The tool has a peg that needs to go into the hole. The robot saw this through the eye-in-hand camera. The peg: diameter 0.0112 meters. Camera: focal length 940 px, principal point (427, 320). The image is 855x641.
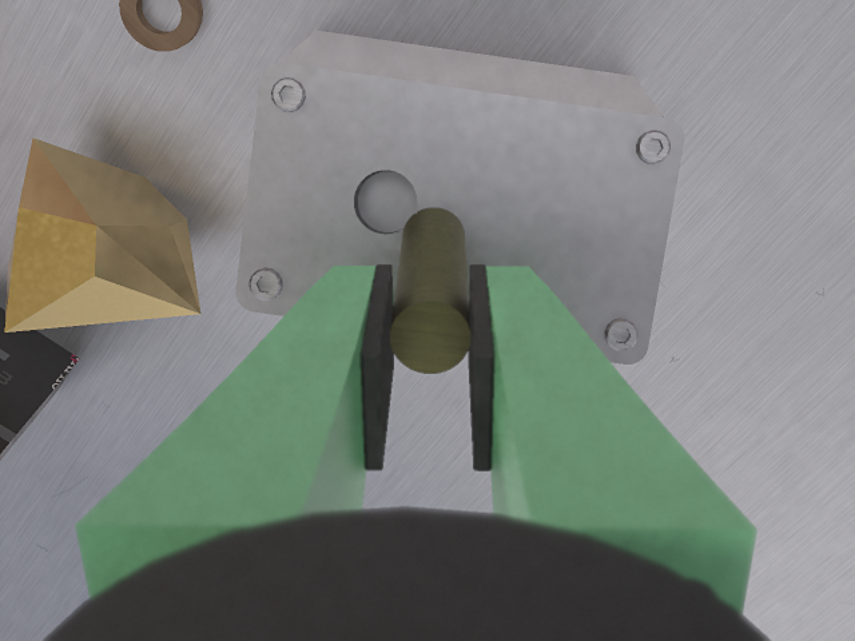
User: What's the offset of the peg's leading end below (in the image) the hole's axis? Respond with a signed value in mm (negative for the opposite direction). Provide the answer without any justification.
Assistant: 6
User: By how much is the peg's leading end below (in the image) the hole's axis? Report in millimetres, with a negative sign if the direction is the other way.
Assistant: 6
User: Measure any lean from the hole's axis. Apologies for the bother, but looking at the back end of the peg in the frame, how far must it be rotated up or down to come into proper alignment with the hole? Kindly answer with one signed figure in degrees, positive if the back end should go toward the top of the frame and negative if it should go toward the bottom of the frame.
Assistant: +17°
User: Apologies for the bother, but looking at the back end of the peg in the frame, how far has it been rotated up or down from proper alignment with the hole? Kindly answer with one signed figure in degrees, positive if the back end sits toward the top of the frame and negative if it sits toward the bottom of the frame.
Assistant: -17°
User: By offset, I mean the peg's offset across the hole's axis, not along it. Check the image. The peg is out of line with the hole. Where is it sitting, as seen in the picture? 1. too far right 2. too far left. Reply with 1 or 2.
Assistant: 1
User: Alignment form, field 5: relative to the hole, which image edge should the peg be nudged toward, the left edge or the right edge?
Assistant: Left edge
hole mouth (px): (385, 202)
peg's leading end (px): (433, 237)
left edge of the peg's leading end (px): (402, 237)
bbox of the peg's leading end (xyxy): [402, 207, 465, 266]
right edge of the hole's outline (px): (417, 202)
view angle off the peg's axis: 20°
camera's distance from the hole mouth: 17.2 cm
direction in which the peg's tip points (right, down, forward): [0.02, -0.42, 0.91]
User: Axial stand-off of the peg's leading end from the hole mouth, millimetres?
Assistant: Unclear when looking along the axis: probably 0 to 16 mm. A side view would settle it.
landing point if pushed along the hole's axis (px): (433, 236)
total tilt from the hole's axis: 17°
